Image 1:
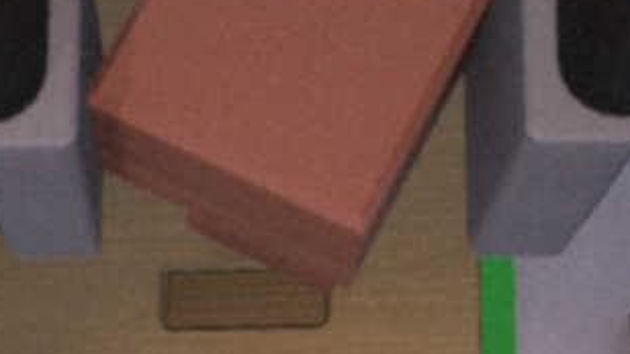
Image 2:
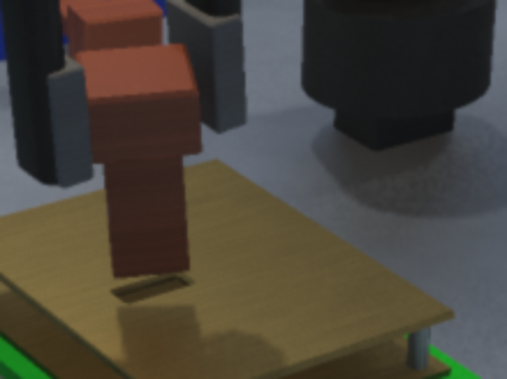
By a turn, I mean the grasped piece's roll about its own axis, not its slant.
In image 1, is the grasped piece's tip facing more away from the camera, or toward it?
away

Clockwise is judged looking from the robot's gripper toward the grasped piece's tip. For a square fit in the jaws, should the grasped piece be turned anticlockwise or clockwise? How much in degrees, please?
27° anticlockwise

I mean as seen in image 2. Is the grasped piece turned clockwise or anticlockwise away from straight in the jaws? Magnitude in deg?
27° clockwise

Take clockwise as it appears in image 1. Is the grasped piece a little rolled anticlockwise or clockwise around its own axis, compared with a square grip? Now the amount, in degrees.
27° clockwise
